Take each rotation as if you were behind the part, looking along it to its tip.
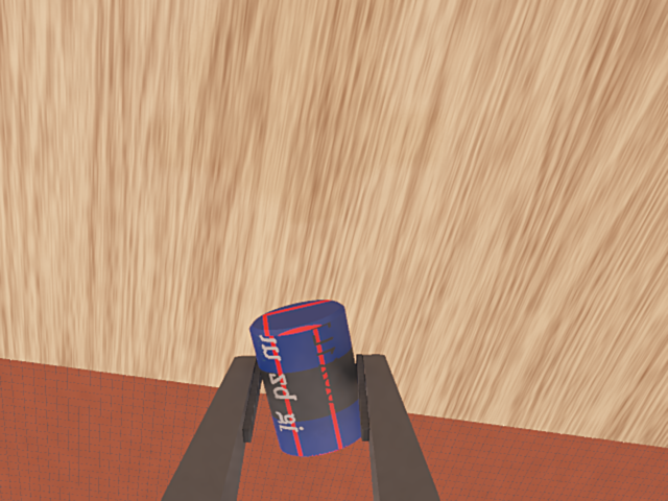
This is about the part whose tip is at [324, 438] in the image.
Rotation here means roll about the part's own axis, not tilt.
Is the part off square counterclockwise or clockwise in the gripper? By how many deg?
9° counterclockwise
